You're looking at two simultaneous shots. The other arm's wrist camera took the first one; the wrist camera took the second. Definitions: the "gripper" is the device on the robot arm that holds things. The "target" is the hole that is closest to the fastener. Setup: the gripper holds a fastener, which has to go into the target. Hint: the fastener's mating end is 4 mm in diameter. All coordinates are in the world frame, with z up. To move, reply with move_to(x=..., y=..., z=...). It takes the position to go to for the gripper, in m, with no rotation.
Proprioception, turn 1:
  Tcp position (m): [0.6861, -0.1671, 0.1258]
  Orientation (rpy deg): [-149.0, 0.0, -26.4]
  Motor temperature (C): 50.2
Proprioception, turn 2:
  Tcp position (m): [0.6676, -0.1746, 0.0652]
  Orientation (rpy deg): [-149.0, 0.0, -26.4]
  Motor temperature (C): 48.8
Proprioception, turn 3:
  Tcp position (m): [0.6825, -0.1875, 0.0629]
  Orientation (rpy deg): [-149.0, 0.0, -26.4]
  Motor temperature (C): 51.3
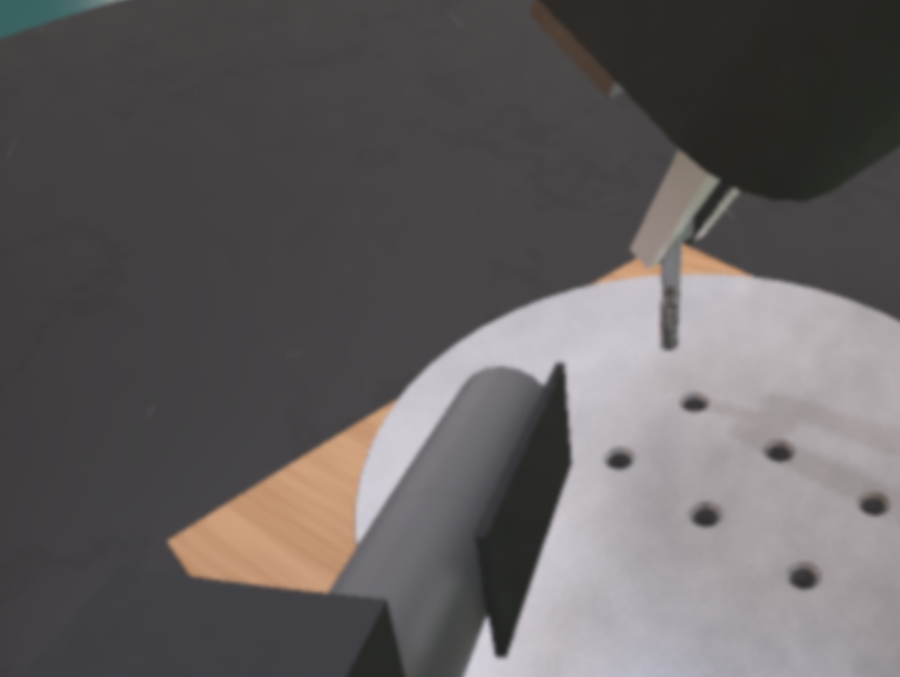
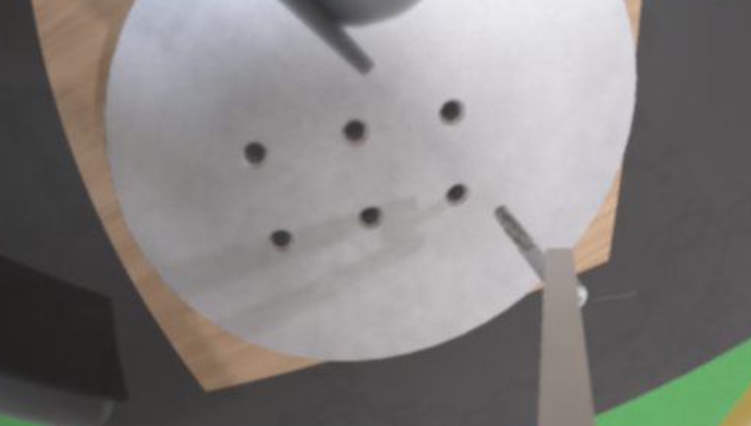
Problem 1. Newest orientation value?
[-149.0, 0.0, -26.4]
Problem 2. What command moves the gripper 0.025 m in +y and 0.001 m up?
move_to(x=0.6825, y=-0.1625, z=0.0639)
